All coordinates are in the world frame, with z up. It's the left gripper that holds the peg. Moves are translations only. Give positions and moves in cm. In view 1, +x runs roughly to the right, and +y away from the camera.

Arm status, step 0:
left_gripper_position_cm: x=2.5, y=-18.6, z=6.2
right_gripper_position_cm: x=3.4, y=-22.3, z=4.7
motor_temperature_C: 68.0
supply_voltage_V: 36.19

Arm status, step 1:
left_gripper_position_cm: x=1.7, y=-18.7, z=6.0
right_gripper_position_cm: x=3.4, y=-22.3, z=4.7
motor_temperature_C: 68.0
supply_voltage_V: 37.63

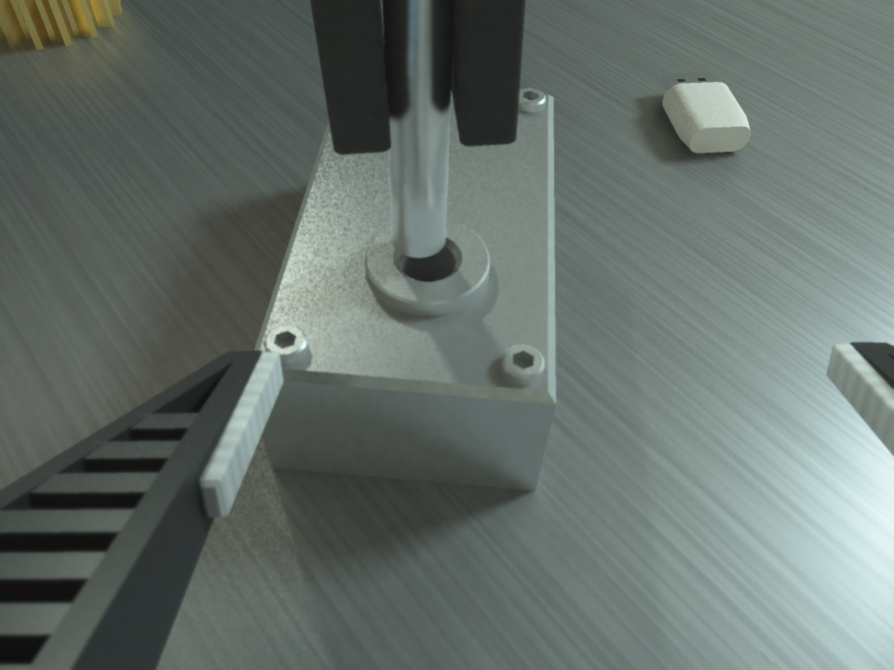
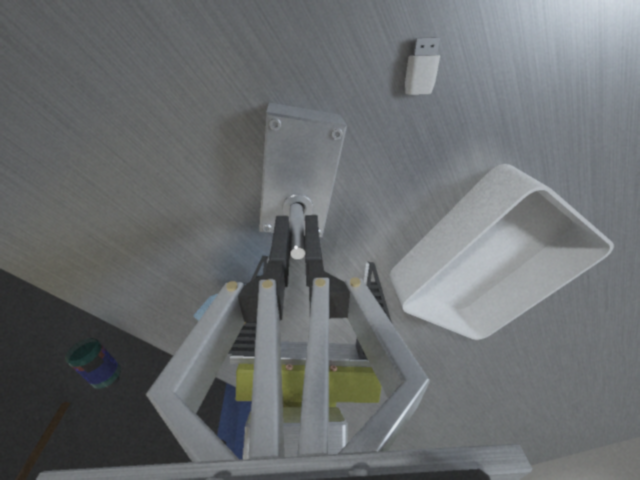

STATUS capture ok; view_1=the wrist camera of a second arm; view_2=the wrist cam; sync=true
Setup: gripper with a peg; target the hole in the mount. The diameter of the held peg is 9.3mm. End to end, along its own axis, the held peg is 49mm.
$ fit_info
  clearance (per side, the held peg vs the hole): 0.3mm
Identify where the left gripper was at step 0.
x=2.5, y=-18.6, z=6.2
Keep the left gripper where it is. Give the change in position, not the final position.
x=0.0, y=0.0, z=0.0
